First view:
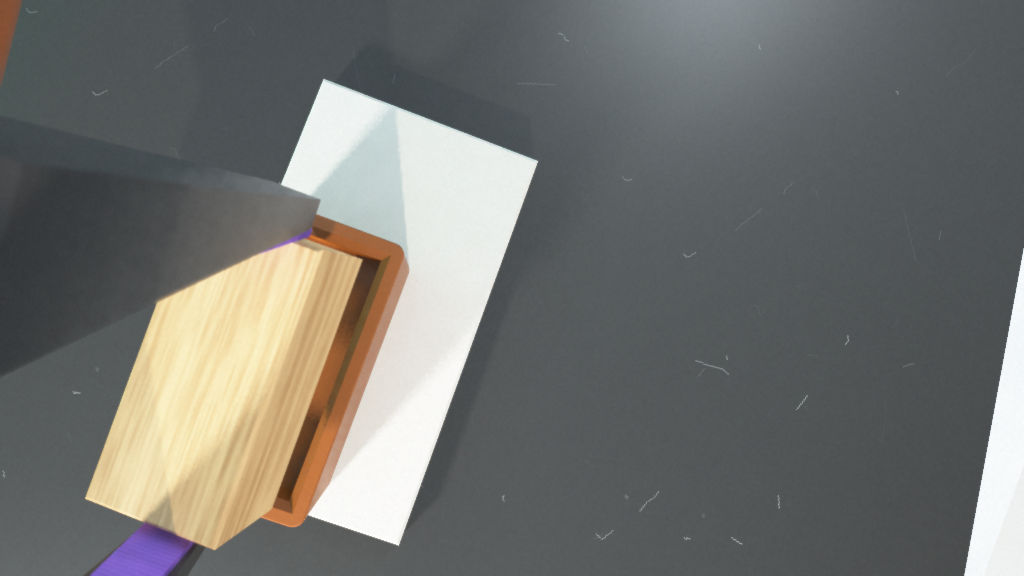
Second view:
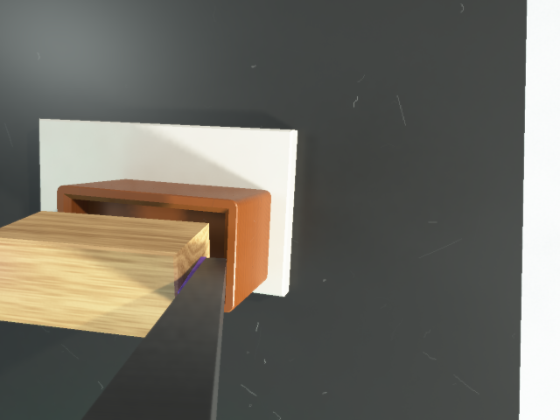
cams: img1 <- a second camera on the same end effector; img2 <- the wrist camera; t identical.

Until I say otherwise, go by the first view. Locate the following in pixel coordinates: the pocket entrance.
(276, 358)
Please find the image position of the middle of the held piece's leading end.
(263, 363)
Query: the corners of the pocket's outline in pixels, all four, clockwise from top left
(265, 217), (380, 259), (287, 503), (166, 462)
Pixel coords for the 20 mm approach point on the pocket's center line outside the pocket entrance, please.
(255, 361)
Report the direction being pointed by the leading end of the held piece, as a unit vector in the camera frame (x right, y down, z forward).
[0.06, 0.04, 1.00]
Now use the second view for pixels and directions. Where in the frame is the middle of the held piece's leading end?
(126, 253)
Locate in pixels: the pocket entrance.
(141, 247)
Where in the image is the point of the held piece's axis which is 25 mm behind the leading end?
(85, 283)
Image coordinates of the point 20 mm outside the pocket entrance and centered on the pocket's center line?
(107, 259)
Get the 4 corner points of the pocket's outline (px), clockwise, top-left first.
(67, 199), (223, 213), (220, 297), (68, 276)
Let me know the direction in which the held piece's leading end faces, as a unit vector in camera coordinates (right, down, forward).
[0.17, -0.27, 0.95]
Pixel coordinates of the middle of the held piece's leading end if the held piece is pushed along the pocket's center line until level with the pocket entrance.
(143, 247)
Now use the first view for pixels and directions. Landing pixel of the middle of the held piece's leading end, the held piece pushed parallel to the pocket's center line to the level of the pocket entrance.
(274, 361)
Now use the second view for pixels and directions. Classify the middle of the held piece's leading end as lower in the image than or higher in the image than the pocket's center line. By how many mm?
lower, 1 mm
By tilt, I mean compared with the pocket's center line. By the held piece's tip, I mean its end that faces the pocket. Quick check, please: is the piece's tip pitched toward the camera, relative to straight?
No
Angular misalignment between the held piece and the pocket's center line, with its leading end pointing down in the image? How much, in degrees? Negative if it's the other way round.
-10
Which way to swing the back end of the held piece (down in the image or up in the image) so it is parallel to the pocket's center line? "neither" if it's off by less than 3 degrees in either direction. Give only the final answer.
up
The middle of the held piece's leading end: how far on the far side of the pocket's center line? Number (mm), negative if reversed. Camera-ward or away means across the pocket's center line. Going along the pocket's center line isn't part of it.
-1
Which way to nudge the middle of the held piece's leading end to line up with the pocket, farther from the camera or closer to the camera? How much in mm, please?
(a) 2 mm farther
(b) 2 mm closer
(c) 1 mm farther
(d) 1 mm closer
c
